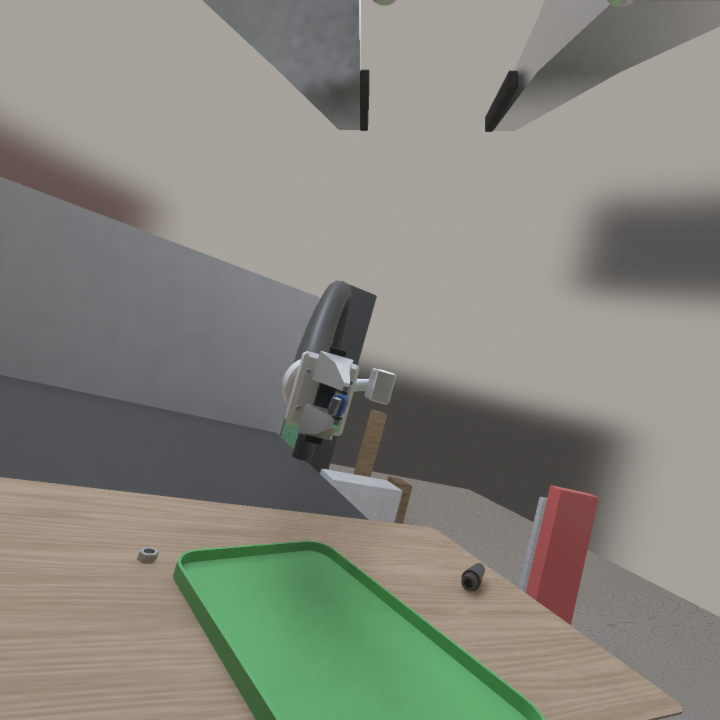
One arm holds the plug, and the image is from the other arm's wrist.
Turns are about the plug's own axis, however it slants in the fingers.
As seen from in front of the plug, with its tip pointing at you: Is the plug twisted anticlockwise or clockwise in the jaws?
clockwise
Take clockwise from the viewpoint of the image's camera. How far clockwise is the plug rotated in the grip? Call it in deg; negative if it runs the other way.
7
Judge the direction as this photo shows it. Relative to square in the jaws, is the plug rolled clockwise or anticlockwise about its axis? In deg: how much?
clockwise, 7°
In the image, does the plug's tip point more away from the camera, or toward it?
toward
